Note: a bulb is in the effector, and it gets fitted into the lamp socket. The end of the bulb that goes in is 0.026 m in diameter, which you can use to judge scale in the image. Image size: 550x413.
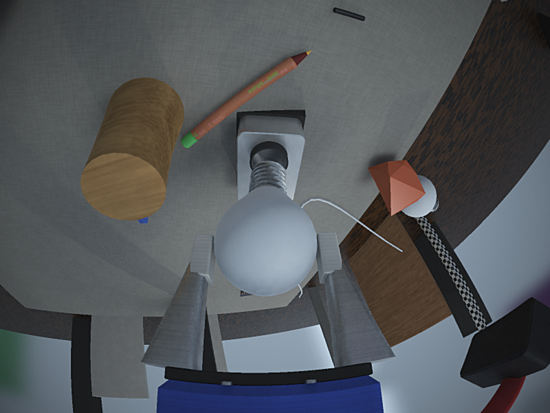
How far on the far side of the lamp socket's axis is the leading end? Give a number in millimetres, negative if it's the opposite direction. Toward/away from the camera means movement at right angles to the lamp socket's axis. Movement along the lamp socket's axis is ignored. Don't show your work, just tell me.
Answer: -2

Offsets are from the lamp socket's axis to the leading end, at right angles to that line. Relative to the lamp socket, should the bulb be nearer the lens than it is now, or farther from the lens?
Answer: Farther

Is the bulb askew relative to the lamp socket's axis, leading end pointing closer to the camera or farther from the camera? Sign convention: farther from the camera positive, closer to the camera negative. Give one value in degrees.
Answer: -1

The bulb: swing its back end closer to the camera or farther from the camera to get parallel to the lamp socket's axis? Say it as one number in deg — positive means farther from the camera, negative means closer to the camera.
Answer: -1

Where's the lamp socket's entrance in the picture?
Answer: (269, 163)

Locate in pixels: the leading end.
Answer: (268, 173)

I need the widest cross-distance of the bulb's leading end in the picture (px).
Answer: 33

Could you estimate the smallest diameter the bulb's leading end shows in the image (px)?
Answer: 24

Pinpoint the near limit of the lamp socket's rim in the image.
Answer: (268, 149)

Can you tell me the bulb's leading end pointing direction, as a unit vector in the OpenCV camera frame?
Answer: [0.01, -0.76, 0.65]

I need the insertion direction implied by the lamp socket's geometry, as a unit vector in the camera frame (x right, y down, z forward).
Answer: [-0.04, -0.74, 0.67]

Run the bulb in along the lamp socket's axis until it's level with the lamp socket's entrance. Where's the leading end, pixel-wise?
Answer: (268, 161)

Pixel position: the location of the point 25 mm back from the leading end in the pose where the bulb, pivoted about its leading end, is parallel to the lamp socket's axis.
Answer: (269, 198)

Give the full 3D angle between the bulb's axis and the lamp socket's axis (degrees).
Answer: 3
